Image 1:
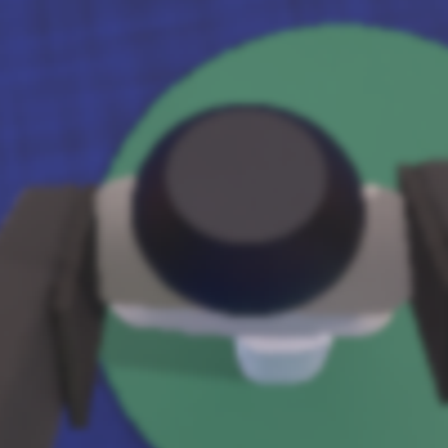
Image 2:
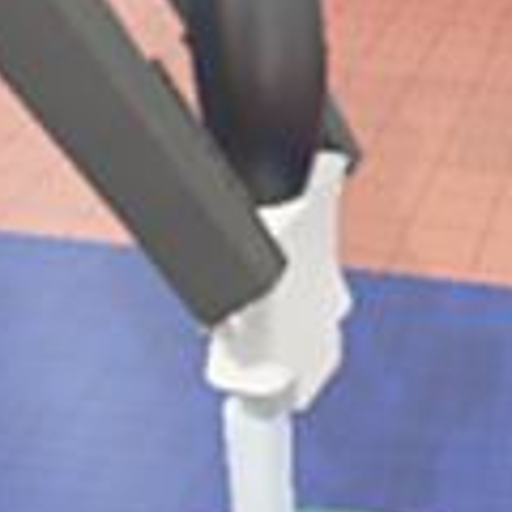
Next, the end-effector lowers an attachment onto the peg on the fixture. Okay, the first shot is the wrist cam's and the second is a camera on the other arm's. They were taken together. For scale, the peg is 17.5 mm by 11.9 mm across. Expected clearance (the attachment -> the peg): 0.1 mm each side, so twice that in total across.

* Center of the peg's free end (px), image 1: (285,315)
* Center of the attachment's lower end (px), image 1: (252,283)
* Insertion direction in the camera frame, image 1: [0.03, 0.35, 0.93]
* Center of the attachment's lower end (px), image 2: (285,378)
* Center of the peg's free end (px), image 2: (256,402)
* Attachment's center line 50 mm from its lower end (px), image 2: (264,117)
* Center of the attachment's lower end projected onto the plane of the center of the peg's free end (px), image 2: (285,394)
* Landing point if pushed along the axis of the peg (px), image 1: (253,287)
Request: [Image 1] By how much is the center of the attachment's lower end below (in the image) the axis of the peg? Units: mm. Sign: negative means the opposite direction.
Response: -5
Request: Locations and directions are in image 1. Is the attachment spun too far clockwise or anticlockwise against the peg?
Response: clockwise
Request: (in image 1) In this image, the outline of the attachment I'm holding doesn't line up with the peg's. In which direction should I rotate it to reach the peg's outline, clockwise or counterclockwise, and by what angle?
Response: Counterclockwise, 6°.
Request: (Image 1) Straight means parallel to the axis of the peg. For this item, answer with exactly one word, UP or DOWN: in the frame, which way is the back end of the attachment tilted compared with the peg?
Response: DOWN
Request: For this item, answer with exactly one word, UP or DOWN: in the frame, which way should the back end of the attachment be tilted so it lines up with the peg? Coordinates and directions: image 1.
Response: UP
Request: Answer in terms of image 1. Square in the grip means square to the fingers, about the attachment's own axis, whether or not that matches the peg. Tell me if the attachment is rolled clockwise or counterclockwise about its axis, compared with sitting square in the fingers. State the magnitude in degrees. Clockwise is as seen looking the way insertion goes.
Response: Clockwise, 6 degrees
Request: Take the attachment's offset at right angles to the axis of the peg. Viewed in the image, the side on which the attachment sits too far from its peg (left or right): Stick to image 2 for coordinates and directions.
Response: Right
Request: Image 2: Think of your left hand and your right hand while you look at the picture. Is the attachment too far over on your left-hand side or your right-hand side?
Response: It's too far over on the right-hand side.
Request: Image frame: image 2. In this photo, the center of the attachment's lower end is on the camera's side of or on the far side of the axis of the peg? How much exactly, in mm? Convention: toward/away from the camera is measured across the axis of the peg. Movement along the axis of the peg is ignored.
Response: Far side, 3 mm
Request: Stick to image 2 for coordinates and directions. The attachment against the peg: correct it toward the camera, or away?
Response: toward the camera
